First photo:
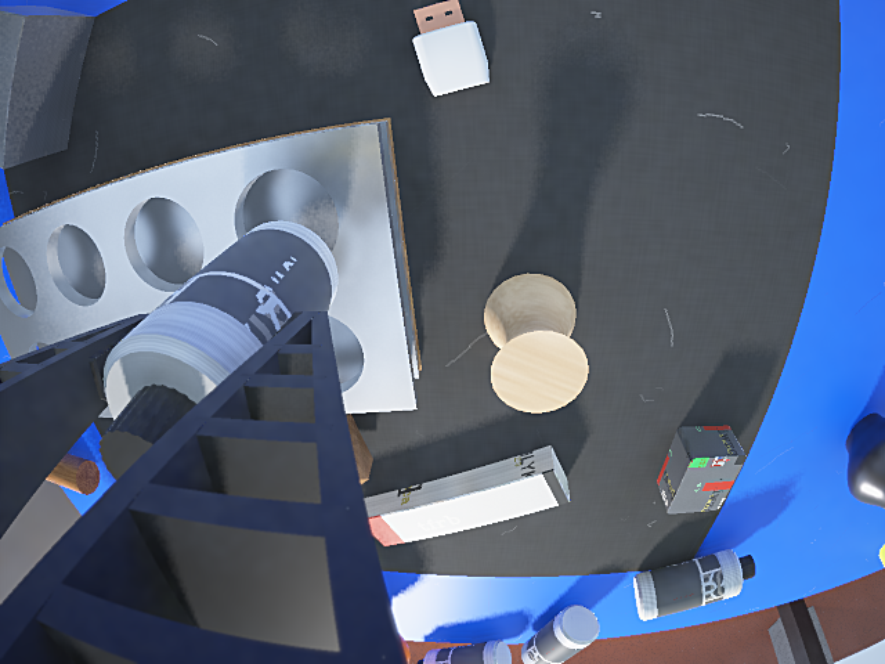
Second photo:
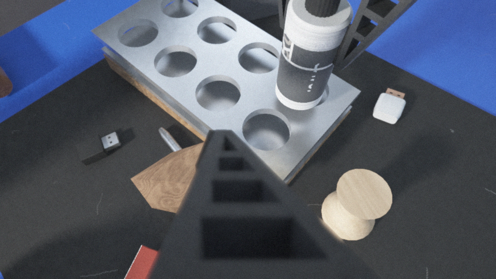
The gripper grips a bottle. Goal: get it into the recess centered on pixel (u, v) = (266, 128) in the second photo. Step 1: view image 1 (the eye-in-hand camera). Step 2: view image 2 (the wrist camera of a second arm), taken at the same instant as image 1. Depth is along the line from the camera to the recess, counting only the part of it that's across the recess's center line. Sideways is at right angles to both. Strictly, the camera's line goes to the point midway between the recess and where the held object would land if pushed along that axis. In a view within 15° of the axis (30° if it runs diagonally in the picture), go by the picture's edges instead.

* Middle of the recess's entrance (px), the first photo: (315, 356)
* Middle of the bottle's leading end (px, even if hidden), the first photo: (285, 272)
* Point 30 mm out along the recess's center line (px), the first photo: (292, 410)
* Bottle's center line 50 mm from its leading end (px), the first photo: (215, 363)
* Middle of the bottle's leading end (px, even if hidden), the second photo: (298, 92)
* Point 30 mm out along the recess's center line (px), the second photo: (269, 103)
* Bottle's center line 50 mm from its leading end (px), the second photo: (313, 37)
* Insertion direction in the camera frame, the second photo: [-0.01, 0.46, 0.89]
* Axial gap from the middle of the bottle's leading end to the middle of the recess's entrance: 8 mm
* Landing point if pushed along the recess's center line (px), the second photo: (296, 99)
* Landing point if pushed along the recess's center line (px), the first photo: (293, 263)
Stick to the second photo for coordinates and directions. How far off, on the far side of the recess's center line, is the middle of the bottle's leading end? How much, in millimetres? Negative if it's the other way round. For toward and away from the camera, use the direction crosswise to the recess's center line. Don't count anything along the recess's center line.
30
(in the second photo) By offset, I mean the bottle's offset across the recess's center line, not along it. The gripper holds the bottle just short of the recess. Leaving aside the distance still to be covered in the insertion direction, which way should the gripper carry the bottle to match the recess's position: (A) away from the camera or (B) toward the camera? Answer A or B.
B
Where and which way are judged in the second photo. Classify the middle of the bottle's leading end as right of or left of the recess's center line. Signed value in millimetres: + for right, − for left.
17
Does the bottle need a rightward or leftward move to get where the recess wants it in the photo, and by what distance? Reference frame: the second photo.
Leftward, 17 mm
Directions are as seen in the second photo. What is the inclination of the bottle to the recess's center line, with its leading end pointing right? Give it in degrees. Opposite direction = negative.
0.0
